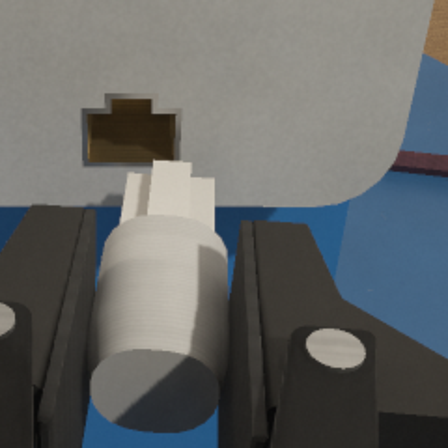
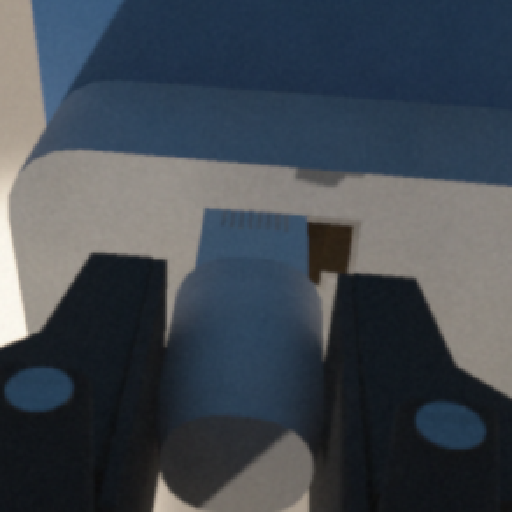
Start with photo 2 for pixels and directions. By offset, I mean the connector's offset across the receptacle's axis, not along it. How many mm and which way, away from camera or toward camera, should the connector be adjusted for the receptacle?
4.9 mm away from the camera.

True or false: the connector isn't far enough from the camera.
True

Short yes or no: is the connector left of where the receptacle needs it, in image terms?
Yes

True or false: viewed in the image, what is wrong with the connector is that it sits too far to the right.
False

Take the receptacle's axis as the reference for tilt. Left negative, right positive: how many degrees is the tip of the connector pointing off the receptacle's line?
-4°

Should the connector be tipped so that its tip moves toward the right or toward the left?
Its tip should move toward the right.

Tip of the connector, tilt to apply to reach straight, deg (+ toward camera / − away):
4°

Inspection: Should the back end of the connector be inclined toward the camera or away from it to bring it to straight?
The back end should be inclined 4° away from the camera.
